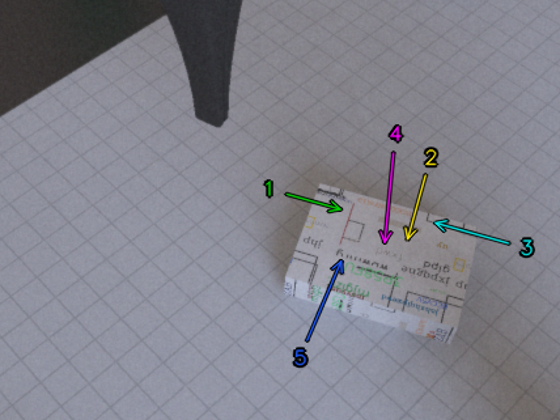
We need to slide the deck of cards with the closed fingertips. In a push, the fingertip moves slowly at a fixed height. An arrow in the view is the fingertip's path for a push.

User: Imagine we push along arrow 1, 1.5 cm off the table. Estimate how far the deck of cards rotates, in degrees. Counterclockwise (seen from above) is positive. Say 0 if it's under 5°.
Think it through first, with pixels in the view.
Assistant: The push goes from [286, 194] to [340, 209].
In the view, it goes mostly right.
The center of mass is at [382, 260]. Projected to the push's height, it's at [383, 255].
The push's line passes above the center of mass.
Pushing right, above the center of mass, turns it clockwise.
Answer: -11
